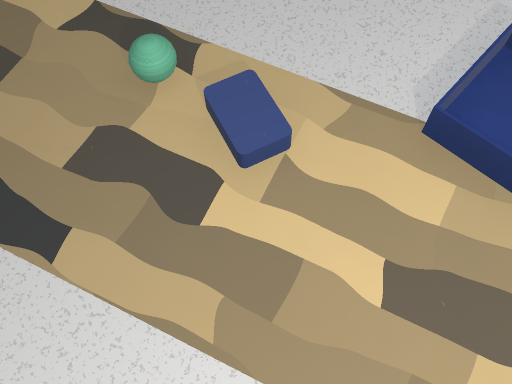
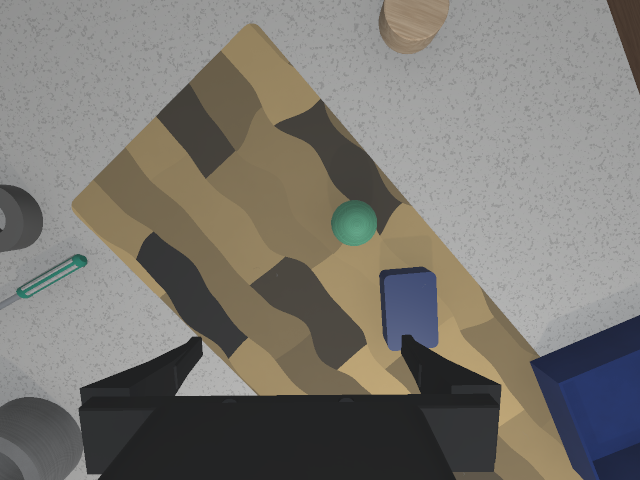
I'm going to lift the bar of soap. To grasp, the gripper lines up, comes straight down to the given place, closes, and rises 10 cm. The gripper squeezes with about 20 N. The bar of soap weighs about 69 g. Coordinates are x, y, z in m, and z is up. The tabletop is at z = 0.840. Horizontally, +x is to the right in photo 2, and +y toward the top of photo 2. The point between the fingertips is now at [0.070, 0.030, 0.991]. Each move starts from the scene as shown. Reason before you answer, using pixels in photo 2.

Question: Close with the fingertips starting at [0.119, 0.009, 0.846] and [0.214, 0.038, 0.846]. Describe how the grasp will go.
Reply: Open fingertips: [358, 293] and [453, 264]
Their height above the table: 0.006 m
Way in: clear.
The fingers overlap it by 0.017 m from their tips.
Width at the pads: 0.051 m
Once gripped, the pads press on it about 5° from head-on.
Weight: about 69 g
Center of mass: [408, 307], 0.028 m horizontally from the middle of where it's gripped
The pads can hold that.
Answer: It's held firmly, and lifts cleanly.

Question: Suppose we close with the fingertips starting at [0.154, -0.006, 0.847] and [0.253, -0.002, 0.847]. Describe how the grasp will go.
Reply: Open fingertips: [392, 306] and [489, 303]
Their height above the table: 0.007 m
Way in: a finger hits the bar of soap at [392, 308].
Answer: A finger hits the bar of soap on the way in.

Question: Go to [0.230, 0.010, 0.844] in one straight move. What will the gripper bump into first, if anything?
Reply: Path of the gripper's tip: [301, 345] to [466, 291]
Height above the table: 0.151 m to 0.004 m
After 0.191 m, a finger hits the bar of soap at [400, 291].
Answer: The bar of soap

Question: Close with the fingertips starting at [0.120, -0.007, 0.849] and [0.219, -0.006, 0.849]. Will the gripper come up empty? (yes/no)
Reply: Open fingertips: [359, 309] and [456, 308]
Their height above the table: 0.009 m
Way in: clear.
The fingers overlap it by 0.014 m from their tips.
Width at the pads: 0.049 m
Once gripped, the pads press on it about 5° from head-on.
Weight: about 69 g
Center of mass: [408, 307], 0.002 m horizontally from the middle of where it's gripped
The pads can hold that.
Answer: no

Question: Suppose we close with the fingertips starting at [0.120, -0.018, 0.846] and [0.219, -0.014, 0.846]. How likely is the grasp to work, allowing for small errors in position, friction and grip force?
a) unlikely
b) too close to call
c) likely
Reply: Open fingertips: [359, 317] and [455, 314]
Their height above the table: 0.006 m
Way in: clear.
The fingers overlap it by 0.017 m from their tips.
Width at the pads: 0.049 m
Once gripped, the pads press on it head-on.
Weight: about 69 g
Center of mass: [408, 307], 0.011 m horizontally from the middle of where it's gripped
The pads can hold that.
Answer: c

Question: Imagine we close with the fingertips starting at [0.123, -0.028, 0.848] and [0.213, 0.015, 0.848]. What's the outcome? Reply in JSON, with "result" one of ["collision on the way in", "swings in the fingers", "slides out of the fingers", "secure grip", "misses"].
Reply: Open fingertips: [362, 327] and [451, 287]
Their height above the table: 0.008 m
Way in: clear.
The fingers overlap it by 0.015 m from their tips.
Width at the pads: 0.056 m
Once gripped, the pads press on it about 20° from head-on.
Weight: about 69 g
Center of mass: [408, 307], 0.001 m horizontally from the middle of where it's gripped
The pads can hold that.
Answer: {"result": "secure grip"}
